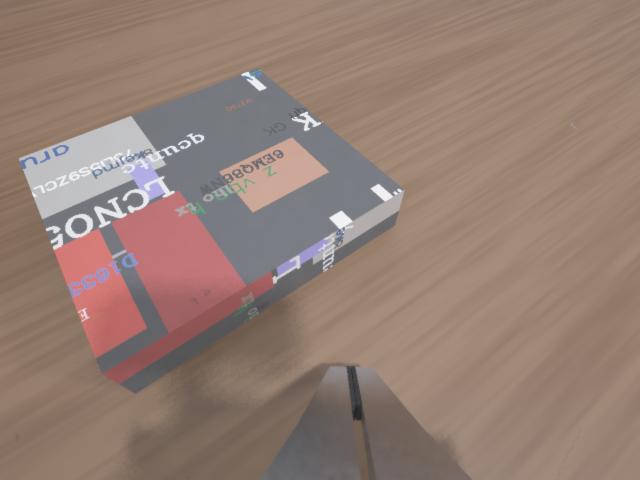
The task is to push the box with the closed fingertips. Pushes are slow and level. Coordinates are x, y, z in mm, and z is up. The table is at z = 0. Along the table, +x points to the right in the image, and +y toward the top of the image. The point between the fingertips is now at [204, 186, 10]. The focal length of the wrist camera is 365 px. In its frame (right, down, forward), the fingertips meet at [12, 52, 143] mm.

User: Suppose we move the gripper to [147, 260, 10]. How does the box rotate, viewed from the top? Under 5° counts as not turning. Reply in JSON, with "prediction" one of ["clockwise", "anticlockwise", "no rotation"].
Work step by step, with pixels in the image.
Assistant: The push goes from [350, 372] to [232, 225].
In the image, it goes mostly up.
The center of mass is at [211, 192]. Projected to the push's height, it's at [212, 197].
The push's line passes through the center of mass.
Pushing up, through the center of mass, slides it with almost no turn.
Answer: {"prediction": "no rotation"}
